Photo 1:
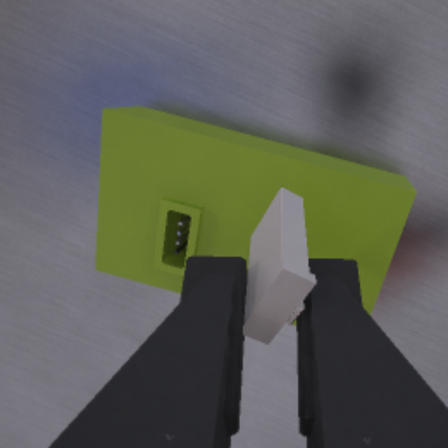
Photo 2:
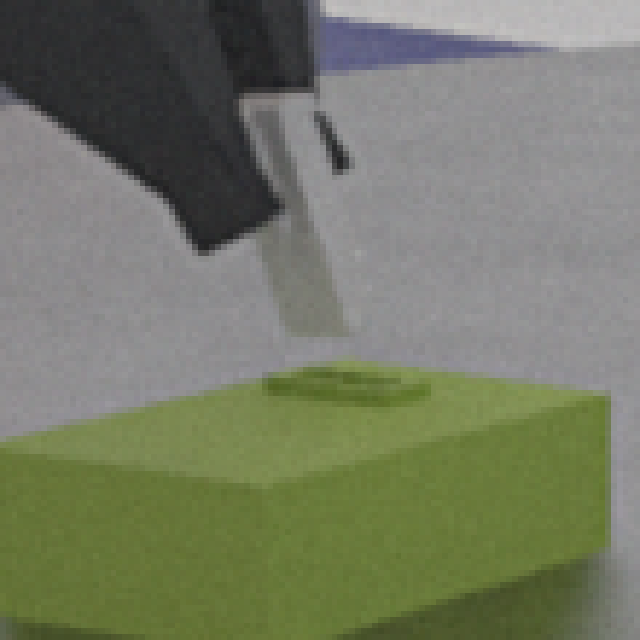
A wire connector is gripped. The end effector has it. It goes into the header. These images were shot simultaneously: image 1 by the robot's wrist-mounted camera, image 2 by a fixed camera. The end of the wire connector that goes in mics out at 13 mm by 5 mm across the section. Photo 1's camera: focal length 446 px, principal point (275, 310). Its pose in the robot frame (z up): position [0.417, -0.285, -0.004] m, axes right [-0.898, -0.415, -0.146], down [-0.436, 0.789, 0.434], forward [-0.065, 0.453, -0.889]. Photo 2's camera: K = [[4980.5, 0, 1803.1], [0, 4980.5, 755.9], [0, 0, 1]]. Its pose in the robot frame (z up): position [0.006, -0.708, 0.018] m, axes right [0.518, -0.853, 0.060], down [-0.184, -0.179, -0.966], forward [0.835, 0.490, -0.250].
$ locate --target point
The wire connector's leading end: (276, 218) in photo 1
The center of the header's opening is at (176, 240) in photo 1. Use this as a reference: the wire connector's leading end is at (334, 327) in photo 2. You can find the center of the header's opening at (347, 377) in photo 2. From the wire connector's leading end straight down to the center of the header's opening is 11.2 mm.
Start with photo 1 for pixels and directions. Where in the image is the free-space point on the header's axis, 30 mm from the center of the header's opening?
(118, 289)

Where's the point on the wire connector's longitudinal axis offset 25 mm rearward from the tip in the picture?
(275, 297)

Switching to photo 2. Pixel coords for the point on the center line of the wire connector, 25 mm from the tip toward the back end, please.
(266, 126)

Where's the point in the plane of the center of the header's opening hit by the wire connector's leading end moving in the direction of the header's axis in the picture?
(335, 420)

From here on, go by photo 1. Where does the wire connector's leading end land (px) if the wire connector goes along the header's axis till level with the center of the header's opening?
(283, 205)

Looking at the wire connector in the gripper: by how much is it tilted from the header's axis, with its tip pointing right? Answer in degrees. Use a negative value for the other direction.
-8

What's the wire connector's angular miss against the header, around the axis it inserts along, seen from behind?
17 degrees clockwise

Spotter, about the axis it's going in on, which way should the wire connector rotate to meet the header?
Counterclockwise

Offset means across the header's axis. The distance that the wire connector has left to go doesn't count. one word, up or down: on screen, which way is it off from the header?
up

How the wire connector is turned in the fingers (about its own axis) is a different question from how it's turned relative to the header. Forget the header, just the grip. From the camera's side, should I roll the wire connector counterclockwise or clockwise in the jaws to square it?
counterclockwise

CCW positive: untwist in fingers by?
+28°

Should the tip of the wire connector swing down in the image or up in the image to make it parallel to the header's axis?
down

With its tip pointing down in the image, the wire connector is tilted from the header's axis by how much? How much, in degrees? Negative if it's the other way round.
-15

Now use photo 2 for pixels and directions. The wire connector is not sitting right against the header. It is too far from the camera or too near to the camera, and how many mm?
Too near to the camera, by 27.4 mm.

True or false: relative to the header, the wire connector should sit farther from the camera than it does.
True
